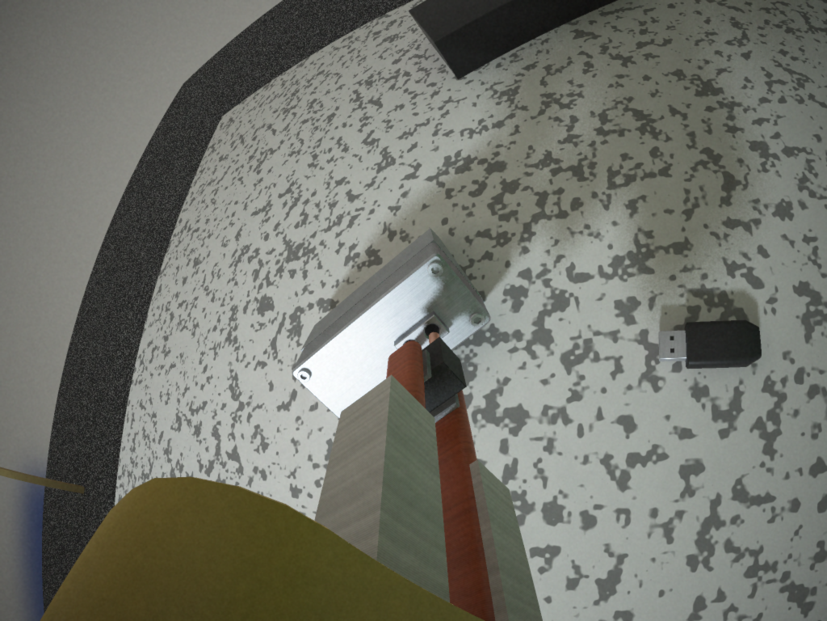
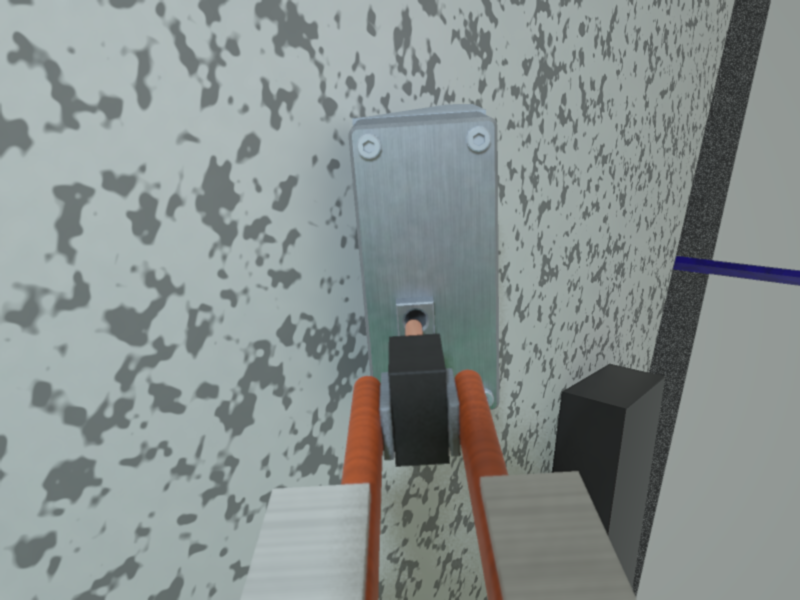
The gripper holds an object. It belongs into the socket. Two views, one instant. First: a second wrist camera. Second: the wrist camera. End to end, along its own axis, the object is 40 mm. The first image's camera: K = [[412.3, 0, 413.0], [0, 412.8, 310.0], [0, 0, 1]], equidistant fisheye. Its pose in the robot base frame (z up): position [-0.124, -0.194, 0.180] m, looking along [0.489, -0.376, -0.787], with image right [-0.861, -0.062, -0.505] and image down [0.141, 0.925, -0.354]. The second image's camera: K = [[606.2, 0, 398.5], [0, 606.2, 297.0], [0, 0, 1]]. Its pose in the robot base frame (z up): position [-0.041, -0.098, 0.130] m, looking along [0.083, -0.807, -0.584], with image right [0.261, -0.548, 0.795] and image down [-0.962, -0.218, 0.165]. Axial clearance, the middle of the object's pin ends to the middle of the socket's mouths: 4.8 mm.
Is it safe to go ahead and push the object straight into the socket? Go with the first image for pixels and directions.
Yes. It's lined up and straight, so slide it straight in.
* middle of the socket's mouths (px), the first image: [421, 339]
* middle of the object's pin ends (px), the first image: [423, 345]
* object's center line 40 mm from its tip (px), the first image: [426, 394]
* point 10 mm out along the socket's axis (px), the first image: [422, 349]
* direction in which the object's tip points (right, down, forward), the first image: [-0.01, -0.35, 0.94]
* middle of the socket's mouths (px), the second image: [416, 339]
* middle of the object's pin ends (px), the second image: [414, 346]
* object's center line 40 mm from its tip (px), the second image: [420, 420]
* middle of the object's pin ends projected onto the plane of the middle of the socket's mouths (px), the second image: [414, 339]
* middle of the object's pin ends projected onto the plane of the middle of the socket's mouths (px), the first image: [423, 340]
